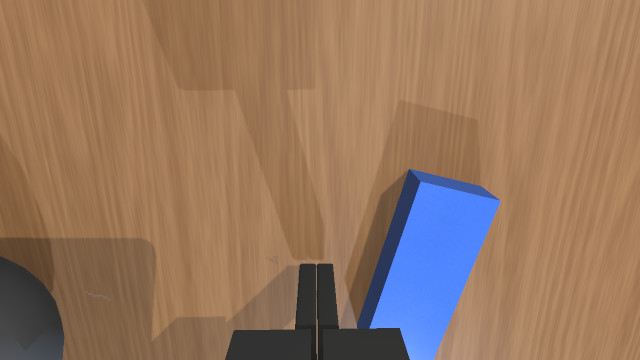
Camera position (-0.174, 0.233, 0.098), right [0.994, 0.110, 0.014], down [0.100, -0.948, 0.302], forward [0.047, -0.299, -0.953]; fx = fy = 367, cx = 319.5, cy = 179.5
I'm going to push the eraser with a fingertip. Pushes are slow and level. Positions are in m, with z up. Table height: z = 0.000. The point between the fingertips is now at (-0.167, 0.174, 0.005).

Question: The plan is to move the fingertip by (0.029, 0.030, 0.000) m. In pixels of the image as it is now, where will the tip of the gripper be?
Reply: (434, 191)

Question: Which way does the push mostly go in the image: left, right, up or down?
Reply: right

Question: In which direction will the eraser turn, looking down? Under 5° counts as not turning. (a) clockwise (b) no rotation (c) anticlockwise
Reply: a

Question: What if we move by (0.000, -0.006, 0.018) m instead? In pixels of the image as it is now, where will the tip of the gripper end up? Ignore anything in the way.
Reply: (314, 338)

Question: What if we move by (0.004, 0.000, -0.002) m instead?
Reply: (329, 275)
